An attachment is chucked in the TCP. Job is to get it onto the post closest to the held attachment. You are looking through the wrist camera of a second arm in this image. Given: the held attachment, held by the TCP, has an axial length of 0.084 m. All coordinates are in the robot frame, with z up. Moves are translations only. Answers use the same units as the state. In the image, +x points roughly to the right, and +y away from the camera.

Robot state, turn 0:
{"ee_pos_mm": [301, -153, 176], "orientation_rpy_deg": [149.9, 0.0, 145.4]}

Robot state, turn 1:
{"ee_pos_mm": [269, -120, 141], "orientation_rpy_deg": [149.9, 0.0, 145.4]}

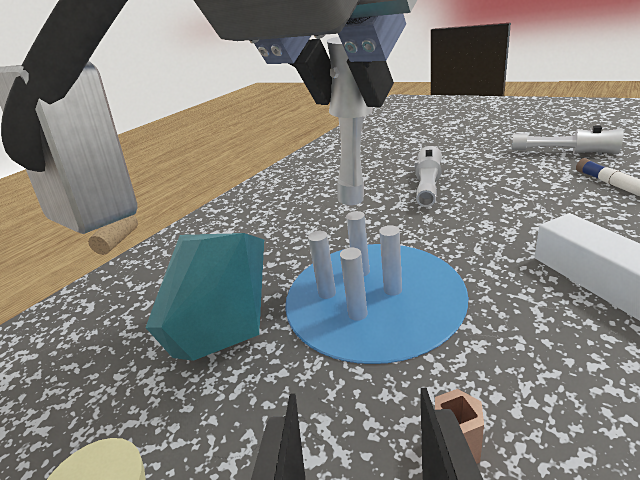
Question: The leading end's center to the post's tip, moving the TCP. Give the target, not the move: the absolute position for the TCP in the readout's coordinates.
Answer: [271, -120, 130]
